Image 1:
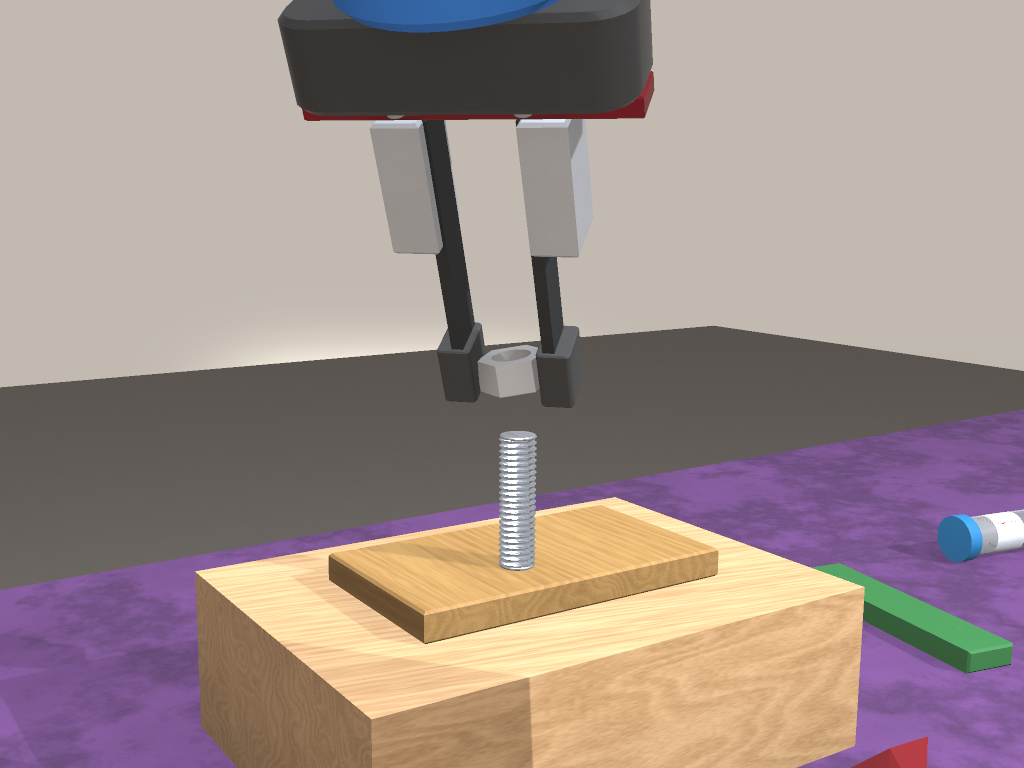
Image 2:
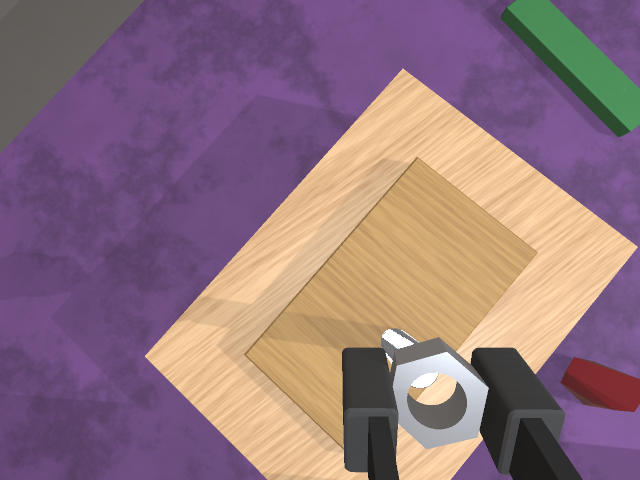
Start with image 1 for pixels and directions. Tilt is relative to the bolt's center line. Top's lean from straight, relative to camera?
7° toward the camera.

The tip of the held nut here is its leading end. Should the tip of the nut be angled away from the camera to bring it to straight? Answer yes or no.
no

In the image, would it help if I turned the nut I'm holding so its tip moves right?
No

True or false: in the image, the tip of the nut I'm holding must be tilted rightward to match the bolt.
False

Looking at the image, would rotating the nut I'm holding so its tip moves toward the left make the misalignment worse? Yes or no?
No

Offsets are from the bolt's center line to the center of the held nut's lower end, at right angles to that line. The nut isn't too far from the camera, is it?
Yes, it is.

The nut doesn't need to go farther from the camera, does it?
No, it doesn't.

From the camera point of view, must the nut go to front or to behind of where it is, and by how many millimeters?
To front, 0.9 mm

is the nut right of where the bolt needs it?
no

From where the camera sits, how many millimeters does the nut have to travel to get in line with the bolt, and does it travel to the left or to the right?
0.8 mm, to the right

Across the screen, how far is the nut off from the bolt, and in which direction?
0.8 mm to the left
